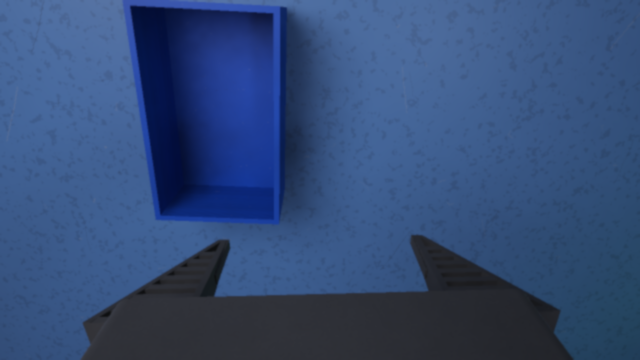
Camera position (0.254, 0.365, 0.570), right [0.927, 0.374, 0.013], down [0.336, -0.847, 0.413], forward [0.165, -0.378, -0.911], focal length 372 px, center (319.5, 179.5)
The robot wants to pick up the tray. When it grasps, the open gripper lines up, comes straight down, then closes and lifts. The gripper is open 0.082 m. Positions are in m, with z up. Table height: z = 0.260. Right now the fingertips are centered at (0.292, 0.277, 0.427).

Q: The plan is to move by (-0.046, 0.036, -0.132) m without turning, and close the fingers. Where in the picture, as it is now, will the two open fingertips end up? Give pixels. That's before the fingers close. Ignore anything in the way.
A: (220, 81) and (334, 78)

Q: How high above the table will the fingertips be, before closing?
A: 0.036 m

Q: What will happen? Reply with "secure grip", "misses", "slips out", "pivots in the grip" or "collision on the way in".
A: secure grip

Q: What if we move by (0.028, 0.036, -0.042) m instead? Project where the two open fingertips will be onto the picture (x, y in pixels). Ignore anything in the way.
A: (315, 161) and (469, 157)

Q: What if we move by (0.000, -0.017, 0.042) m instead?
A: (193, 344) and (415, 338)
